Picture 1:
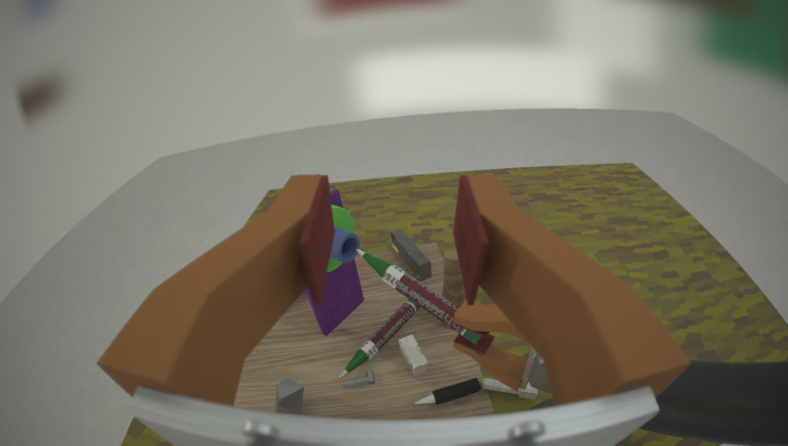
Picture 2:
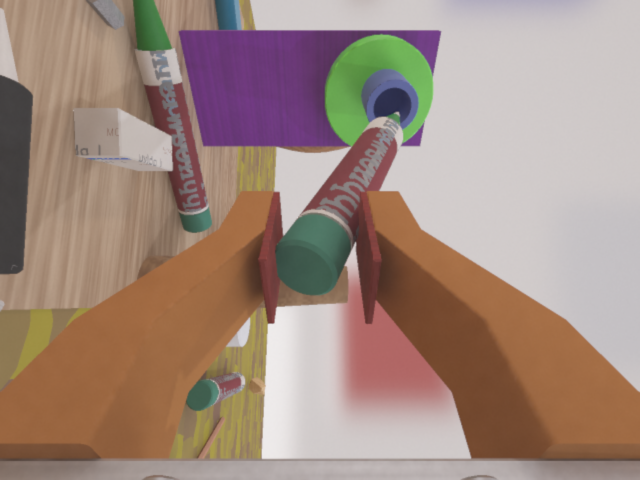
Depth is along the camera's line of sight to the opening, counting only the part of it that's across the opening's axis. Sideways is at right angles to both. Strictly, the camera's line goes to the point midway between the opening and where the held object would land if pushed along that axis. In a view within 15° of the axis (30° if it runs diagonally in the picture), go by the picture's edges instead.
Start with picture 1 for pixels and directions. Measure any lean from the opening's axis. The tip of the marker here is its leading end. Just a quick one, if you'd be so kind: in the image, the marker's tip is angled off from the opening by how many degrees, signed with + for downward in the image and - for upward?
-13°

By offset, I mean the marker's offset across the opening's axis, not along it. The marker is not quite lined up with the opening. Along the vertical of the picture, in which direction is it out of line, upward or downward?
Upward

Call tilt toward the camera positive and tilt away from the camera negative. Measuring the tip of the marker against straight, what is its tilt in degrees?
+15°

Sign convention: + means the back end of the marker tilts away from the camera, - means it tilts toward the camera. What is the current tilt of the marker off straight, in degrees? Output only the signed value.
+15
